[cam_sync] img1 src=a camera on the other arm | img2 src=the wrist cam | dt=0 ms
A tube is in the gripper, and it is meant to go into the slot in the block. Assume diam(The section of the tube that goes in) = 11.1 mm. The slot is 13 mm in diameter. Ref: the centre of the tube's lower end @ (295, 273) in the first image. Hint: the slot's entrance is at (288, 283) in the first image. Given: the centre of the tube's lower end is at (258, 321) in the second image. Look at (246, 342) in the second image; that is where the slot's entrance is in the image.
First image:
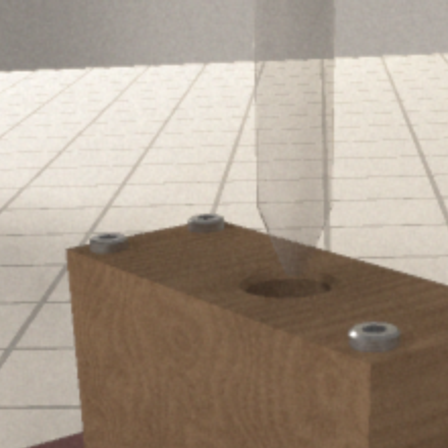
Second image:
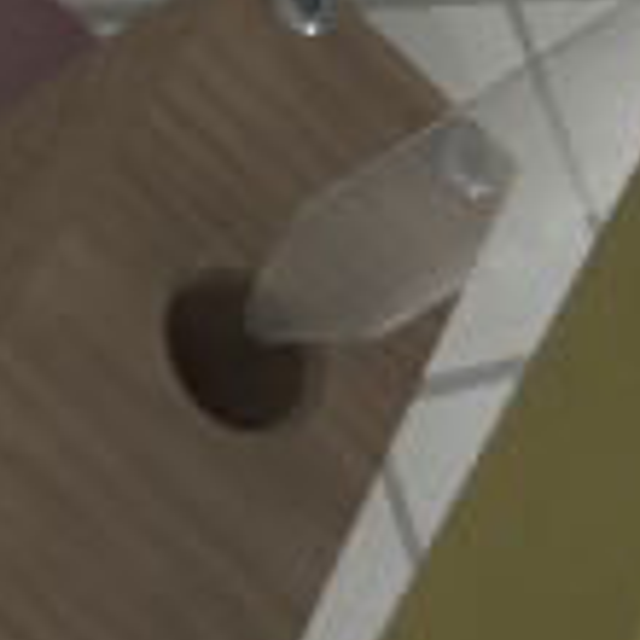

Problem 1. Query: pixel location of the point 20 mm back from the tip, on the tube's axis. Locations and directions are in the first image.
(294, 134)
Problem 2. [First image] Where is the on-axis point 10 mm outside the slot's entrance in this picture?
(288, 216)
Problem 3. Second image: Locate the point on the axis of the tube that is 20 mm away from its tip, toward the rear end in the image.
(438, 211)
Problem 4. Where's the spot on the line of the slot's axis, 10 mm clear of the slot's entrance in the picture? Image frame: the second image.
(334, 288)
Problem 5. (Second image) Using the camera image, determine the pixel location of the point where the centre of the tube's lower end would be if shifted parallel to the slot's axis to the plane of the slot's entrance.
(244, 329)
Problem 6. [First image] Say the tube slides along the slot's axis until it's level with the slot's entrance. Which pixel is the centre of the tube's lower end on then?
(295, 283)
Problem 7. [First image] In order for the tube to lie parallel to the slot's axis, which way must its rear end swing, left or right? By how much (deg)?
0 deg
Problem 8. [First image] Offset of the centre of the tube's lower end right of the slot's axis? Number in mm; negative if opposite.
0.9
